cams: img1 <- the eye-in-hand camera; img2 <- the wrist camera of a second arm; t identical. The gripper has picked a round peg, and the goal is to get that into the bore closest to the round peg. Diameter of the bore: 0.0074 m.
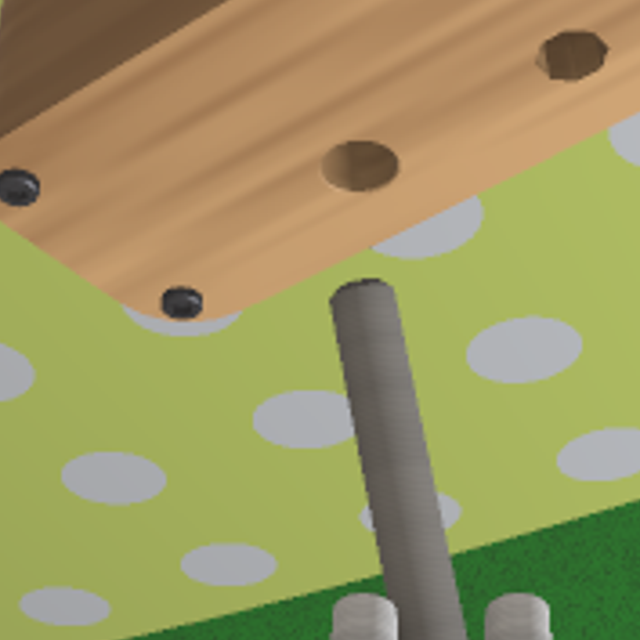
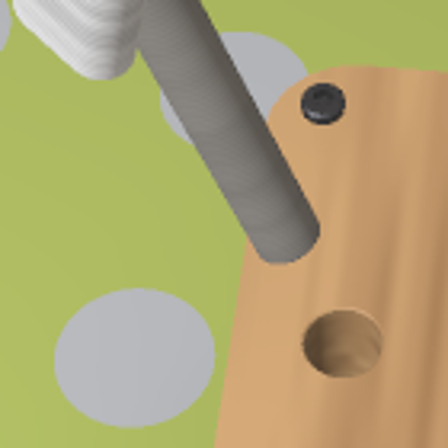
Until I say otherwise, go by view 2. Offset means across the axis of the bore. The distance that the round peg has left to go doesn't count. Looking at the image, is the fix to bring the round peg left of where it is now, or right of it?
The fix is to bring it right.
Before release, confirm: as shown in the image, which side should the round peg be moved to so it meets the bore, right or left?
Right
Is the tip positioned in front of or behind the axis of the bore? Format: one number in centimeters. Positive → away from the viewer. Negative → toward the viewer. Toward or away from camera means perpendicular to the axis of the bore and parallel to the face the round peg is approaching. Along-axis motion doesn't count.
0.49
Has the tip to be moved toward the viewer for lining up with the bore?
yes
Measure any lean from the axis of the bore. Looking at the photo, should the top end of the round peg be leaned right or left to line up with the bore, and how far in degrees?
Right, 19°
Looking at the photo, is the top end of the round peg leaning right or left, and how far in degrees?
Left, 19°
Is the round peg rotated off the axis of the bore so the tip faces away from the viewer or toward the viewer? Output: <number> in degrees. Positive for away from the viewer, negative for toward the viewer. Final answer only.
-8
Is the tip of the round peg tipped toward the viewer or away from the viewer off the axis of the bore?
toward
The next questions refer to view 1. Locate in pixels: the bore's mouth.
(358, 167)
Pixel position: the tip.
(360, 286)
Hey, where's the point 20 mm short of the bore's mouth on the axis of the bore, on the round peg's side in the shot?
(370, 342)
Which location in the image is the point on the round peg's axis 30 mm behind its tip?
(423, 600)
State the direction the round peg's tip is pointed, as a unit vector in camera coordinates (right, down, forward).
[-0.20, -0.89, 0.42]
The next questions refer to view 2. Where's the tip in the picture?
(291, 243)
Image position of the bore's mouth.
(343, 342)
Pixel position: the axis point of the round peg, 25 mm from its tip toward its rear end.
(179, 43)
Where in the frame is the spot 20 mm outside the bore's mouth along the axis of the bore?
(341, 214)
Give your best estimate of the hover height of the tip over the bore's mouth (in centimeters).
0.90 cm
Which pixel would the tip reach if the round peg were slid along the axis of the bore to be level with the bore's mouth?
(294, 299)
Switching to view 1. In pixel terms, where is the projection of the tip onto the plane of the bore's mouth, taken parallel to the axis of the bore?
(355, 212)
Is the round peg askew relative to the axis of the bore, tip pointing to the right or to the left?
left
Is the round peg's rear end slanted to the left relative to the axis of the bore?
no
